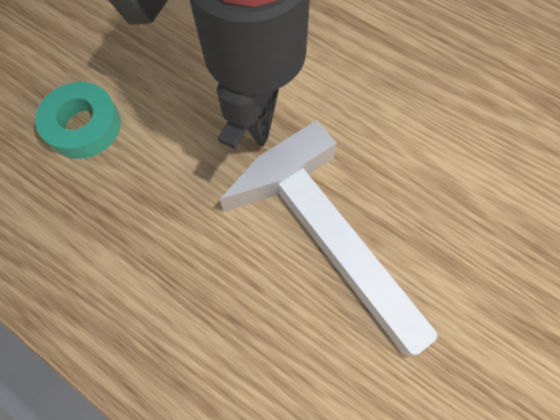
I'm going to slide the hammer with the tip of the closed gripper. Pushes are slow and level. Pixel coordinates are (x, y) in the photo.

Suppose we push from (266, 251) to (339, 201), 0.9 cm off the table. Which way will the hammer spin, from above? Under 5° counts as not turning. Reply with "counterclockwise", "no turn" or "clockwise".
counterclockwise
